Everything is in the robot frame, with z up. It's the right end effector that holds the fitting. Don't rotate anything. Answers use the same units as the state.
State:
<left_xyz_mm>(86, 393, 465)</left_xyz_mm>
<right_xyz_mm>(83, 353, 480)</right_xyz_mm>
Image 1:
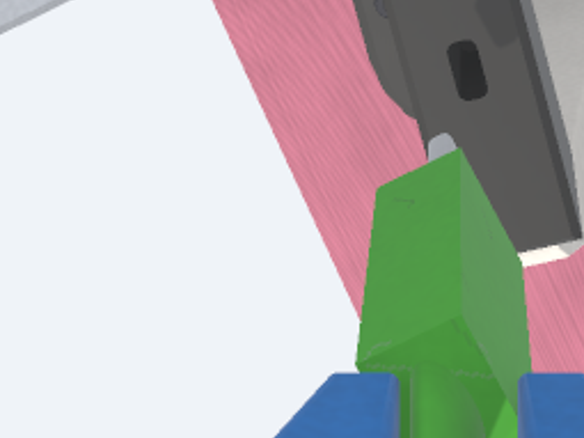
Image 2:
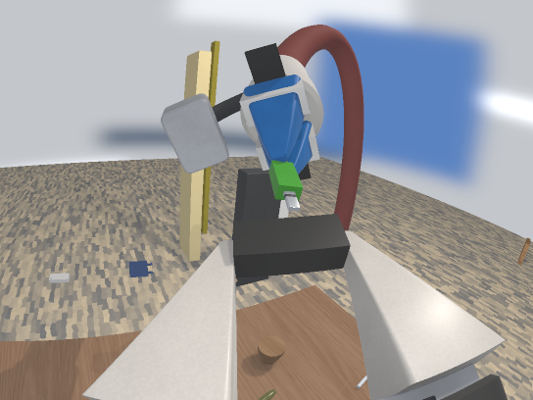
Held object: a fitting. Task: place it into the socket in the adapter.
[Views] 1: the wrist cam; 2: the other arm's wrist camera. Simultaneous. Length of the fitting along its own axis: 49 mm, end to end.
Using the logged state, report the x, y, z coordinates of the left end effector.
(86, 393, 465)

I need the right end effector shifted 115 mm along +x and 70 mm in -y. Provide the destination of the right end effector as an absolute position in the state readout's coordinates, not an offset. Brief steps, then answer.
Now at (83, 353, 480)
Move by (115, -70, 0)
x: 83 + 115 = 198
y: 353 - 70 = 283
z: 480 + 0 = 480
=> (198, 283, 480)
